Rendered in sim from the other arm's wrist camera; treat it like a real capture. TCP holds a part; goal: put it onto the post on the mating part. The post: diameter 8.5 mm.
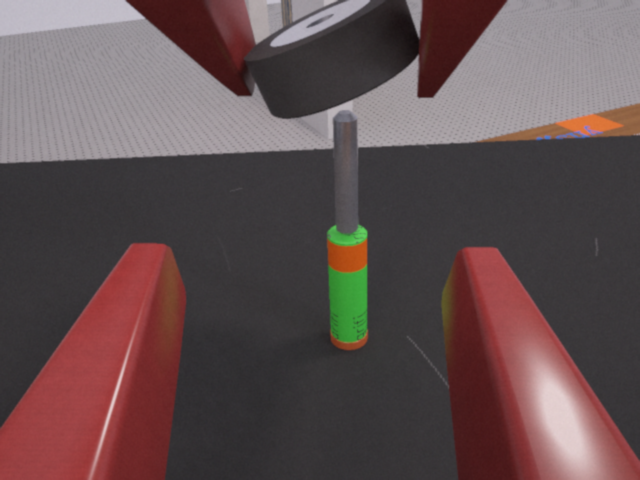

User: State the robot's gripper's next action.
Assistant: Swing the part's top 21.5 deg right, pivoting on its lower end. Then slide it straight on.

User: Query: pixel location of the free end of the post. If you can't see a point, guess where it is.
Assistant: (344,112)

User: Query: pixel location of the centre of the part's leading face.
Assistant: (344,79)

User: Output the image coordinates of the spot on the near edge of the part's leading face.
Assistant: (344,104)

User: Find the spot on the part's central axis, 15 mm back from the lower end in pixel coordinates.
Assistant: (326,35)

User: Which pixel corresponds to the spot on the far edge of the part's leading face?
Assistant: (344,59)

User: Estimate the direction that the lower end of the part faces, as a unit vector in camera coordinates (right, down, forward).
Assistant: [0.40, 0.80, 0.45]

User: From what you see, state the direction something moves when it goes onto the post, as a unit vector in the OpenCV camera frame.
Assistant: [0.04, 0.85, 0.52]

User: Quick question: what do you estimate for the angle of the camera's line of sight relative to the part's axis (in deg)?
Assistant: 76.1 deg

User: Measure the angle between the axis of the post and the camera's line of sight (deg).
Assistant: 70.8 deg

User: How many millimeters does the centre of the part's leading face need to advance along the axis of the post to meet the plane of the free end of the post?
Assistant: 11.1 mm

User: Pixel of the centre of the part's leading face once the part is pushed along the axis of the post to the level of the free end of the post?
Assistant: (344,112)
